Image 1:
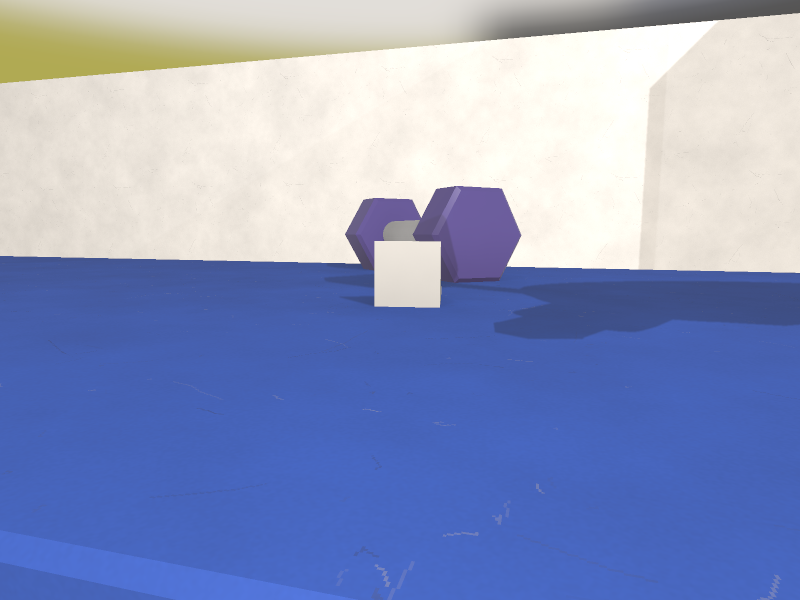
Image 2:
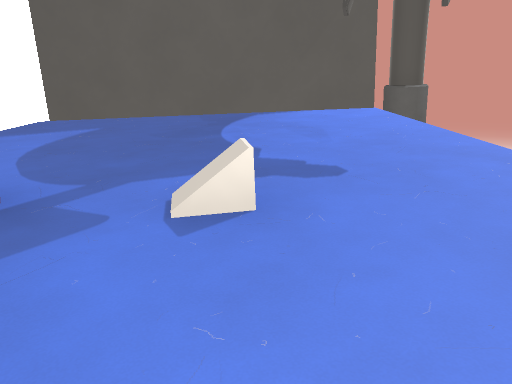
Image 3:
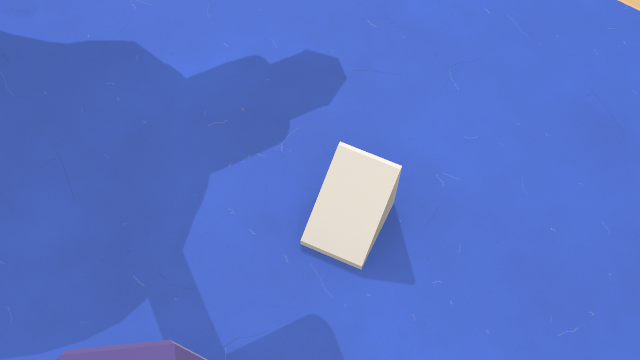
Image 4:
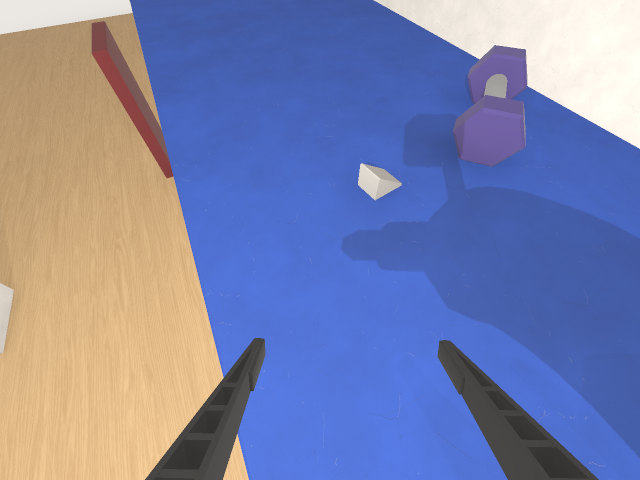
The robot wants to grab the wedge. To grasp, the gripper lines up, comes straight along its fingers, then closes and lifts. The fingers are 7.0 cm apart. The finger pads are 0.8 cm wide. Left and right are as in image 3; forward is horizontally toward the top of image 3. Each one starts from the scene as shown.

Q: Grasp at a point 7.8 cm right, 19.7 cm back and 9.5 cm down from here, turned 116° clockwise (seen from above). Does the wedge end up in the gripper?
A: No.

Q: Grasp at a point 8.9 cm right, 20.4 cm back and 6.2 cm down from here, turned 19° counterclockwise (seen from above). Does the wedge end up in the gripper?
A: No.

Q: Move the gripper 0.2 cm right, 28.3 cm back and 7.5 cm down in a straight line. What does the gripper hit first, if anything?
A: The dumbbell
